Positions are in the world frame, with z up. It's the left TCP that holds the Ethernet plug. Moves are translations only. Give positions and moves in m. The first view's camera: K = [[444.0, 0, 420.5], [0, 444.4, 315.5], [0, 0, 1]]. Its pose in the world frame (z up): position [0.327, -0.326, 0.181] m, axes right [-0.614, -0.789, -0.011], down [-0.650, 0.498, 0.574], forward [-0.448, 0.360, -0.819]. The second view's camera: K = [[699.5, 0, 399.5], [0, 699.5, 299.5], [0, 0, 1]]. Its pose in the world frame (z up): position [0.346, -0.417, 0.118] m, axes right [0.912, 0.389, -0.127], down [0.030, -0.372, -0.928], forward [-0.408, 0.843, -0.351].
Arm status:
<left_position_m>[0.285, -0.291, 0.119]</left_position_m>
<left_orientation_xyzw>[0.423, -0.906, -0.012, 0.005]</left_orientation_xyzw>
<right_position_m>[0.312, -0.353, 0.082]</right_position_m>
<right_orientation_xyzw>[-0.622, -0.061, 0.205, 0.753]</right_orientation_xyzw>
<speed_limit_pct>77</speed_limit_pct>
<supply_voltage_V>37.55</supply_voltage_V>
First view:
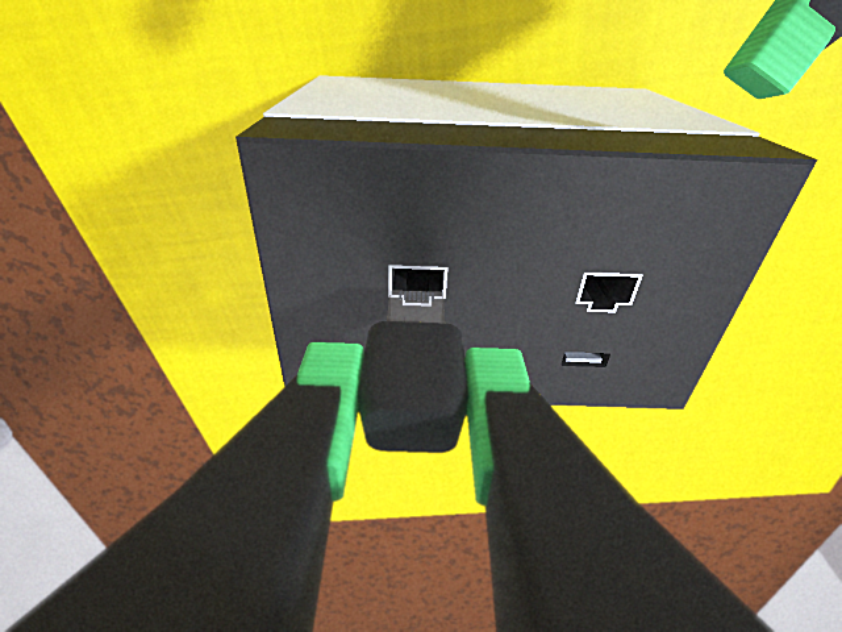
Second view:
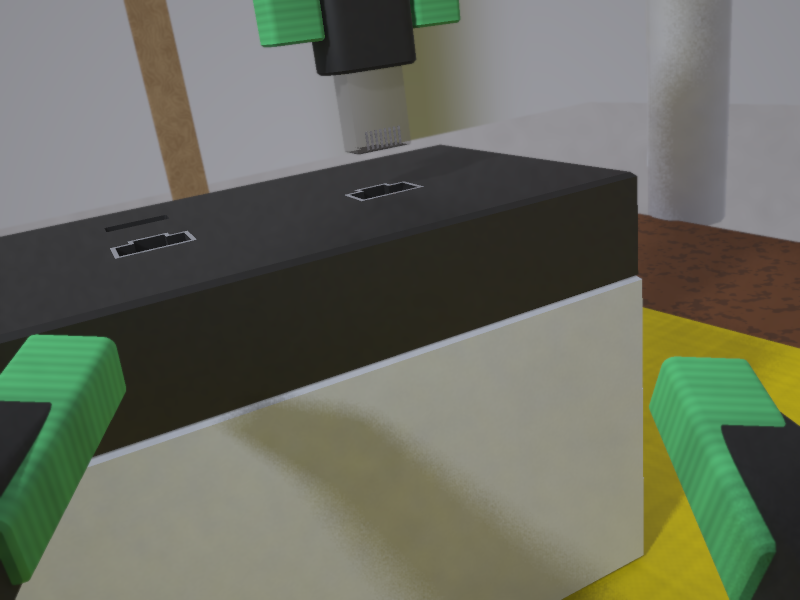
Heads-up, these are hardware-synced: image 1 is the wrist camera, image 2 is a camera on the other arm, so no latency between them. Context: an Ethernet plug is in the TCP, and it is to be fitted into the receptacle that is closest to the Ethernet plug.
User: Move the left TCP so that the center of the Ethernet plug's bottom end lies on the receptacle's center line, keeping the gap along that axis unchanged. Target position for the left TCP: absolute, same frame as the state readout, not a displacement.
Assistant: [0.285, -0.291, 0.119]
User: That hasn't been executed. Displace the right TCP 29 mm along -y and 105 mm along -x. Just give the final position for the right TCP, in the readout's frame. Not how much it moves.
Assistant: [0.207, -0.382, 0.082]
